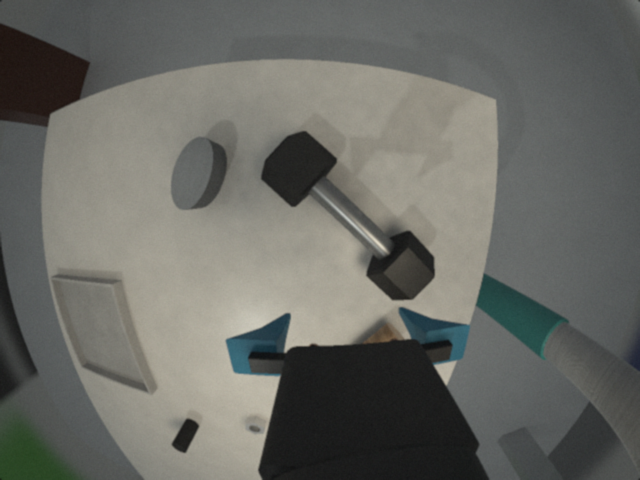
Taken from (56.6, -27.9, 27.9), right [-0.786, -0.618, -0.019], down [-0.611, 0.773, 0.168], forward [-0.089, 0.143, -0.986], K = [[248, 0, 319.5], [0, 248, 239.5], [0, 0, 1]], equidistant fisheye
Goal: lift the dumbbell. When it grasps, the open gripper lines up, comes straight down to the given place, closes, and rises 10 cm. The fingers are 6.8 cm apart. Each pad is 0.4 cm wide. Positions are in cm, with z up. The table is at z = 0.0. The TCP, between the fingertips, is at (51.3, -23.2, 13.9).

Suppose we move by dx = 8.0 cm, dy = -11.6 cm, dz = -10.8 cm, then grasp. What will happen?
The fingers miss it, and close on air.

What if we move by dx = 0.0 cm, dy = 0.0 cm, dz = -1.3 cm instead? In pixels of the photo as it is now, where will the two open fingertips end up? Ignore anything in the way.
(293, 306) and (393, 301)

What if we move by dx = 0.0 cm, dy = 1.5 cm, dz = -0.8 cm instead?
(279, 324) and (380, 320)
